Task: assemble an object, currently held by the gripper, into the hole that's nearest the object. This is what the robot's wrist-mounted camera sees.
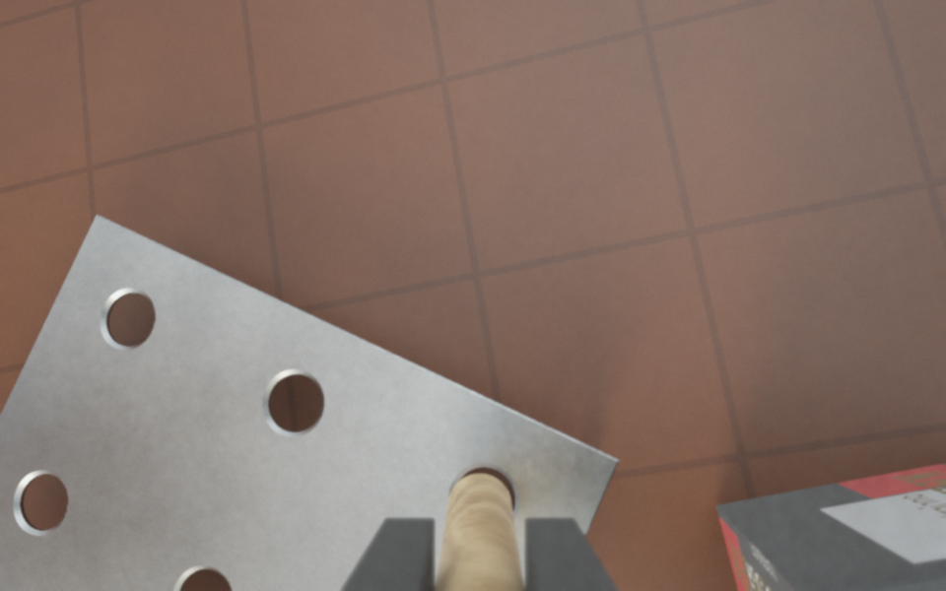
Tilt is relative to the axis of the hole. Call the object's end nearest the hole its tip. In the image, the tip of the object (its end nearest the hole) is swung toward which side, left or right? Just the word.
left
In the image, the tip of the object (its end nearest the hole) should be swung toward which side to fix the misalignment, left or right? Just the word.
right
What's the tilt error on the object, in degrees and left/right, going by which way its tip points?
10° left
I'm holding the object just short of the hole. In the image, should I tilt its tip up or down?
Down
